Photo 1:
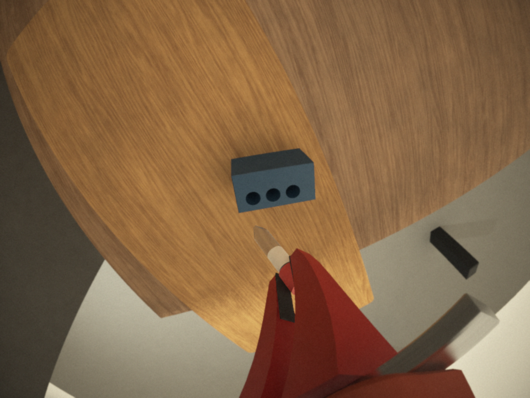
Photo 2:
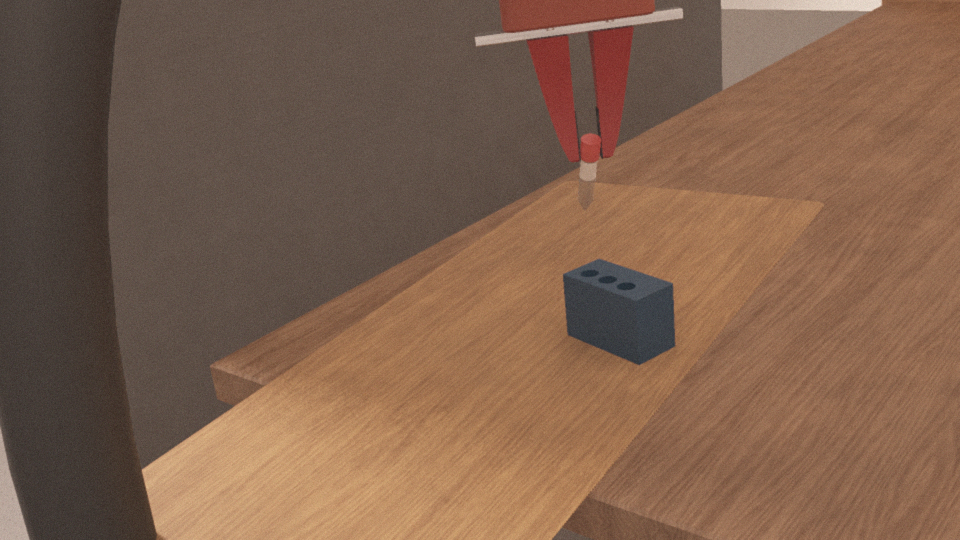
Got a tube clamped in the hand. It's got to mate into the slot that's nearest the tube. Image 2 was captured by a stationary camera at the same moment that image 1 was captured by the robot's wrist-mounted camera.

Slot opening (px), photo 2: (589, 273)
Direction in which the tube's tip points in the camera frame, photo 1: [-0.46, -0.47, 0.75]

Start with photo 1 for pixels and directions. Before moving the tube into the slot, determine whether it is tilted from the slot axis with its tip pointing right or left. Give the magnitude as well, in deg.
Left, 19.1°

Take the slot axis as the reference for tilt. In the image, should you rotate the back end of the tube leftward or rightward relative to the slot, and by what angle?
Leftward, 19.1°
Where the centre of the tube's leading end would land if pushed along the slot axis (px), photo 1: (250, 197)
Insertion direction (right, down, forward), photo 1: [-0.13, -0.44, 0.89]
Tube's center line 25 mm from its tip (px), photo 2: (587, 177)

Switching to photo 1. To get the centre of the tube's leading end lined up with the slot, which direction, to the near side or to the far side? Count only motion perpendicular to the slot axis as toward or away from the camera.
Far side

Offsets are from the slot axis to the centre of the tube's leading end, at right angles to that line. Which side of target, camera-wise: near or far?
Near.

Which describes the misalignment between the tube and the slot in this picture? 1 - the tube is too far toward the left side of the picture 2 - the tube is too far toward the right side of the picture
1
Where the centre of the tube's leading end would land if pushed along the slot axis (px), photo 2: (588, 271)
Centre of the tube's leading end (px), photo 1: (255, 227)
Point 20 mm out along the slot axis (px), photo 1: (255, 210)

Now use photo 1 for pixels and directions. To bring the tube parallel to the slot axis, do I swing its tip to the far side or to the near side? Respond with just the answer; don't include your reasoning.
Far side

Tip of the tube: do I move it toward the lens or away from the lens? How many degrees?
Away from the lens, 7.9°
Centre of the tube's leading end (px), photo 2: (584, 209)
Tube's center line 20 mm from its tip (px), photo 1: (270, 246)
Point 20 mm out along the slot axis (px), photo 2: (587, 244)
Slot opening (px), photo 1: (253, 198)

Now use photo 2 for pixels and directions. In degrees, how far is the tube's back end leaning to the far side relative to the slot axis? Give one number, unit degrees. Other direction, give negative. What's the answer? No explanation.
-19.3

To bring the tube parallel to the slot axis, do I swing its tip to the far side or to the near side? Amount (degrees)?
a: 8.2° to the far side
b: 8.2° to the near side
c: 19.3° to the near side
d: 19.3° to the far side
c
